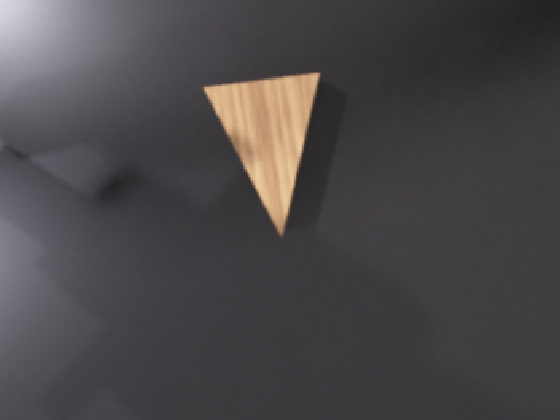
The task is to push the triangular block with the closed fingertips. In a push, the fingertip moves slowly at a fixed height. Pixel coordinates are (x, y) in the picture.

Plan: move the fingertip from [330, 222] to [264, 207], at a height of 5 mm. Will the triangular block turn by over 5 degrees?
Yes
